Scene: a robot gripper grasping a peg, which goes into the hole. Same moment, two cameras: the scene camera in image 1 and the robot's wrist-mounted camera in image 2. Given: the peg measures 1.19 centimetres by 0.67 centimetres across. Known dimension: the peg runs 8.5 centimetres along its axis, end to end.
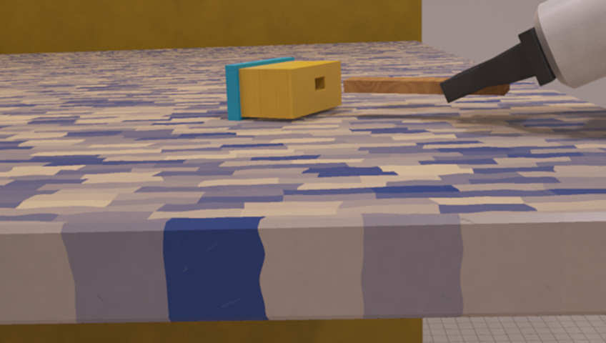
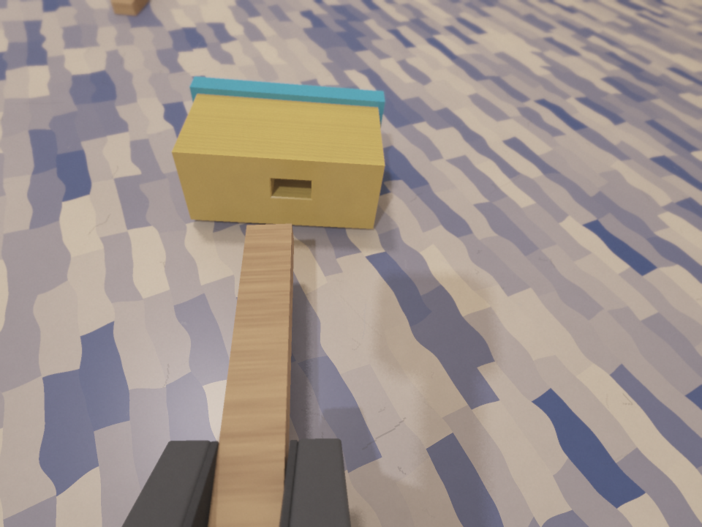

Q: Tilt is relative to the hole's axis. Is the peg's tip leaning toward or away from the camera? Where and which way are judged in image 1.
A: It's leaning toward the camera.

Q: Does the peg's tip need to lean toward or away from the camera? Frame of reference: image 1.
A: It needs to lean away from the camera.

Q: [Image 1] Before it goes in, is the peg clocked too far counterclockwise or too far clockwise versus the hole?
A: counterclockwise

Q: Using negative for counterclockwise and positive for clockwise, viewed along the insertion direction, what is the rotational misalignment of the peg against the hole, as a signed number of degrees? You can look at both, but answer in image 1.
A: -4.2°

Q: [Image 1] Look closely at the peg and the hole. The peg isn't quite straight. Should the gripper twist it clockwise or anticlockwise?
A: clockwise

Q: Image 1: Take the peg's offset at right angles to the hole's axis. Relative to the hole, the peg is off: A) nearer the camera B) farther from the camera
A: A
